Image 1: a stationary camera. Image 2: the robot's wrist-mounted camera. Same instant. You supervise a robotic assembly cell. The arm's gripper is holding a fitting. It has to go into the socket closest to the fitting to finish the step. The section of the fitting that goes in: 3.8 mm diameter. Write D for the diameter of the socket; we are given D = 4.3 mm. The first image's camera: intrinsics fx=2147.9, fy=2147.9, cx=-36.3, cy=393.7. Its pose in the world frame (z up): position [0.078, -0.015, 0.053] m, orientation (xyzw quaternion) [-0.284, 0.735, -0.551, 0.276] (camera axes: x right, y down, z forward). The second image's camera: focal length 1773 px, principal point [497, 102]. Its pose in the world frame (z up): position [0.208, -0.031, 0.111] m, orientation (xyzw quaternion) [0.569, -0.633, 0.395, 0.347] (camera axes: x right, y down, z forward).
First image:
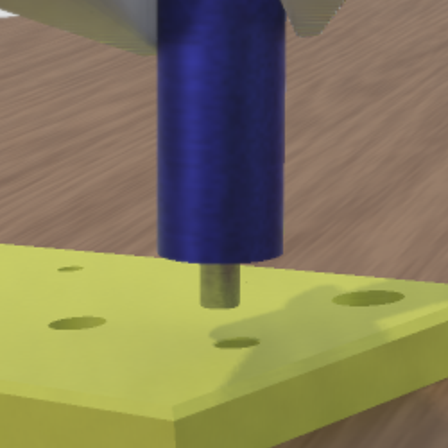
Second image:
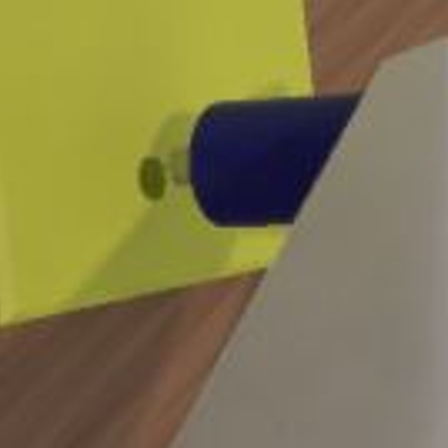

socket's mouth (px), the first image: [236, 342]
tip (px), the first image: [219, 305]
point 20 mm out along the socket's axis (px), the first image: [222, 131]
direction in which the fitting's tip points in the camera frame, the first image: [0.02, 0.97, 0.25]
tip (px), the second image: [178, 166]
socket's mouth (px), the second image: [153, 178]
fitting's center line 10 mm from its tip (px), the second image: [270, 162]
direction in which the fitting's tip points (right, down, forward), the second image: [-0.91, 0.05, 0.41]
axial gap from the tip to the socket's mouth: 4 mm
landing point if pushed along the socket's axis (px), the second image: [146, 170]
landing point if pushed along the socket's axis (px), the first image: [222, 344]
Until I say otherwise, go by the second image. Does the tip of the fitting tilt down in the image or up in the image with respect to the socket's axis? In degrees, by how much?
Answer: 3° up
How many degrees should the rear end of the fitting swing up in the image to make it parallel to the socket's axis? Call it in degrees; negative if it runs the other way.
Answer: +3
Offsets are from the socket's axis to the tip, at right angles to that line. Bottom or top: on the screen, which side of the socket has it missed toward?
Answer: top
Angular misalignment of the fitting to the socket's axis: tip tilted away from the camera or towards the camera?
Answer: towards
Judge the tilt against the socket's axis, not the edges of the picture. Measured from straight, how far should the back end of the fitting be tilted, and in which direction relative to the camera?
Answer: 2°, toward the camera
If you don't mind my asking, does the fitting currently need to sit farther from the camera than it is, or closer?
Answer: farther
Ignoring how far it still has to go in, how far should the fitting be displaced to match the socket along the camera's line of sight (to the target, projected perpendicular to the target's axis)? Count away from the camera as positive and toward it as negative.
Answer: +1 mm
